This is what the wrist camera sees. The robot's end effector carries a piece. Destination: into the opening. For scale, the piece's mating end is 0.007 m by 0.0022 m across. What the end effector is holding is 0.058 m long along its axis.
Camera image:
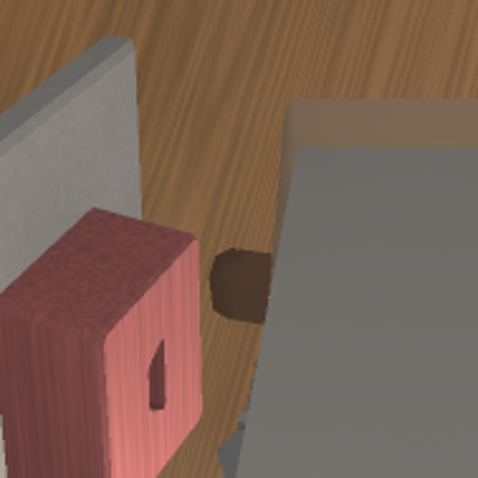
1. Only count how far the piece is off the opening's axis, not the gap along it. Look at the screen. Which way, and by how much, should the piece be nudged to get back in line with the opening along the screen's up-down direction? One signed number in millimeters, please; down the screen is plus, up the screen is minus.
+9 mm

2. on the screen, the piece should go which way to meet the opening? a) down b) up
a

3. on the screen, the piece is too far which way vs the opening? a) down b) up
b

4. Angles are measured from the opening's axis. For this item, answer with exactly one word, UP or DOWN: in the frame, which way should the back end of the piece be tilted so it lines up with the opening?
DOWN

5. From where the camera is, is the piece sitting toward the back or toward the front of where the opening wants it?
front
